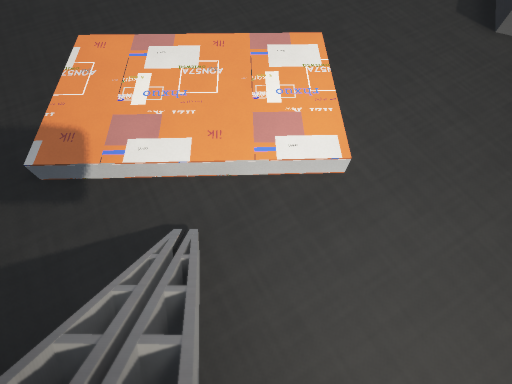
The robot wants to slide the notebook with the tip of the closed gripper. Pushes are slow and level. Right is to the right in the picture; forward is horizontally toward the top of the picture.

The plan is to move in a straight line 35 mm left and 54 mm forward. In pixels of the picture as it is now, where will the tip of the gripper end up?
[131, 141]

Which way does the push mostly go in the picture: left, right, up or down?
up

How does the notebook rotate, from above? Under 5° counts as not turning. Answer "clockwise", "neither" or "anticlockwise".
clockwise
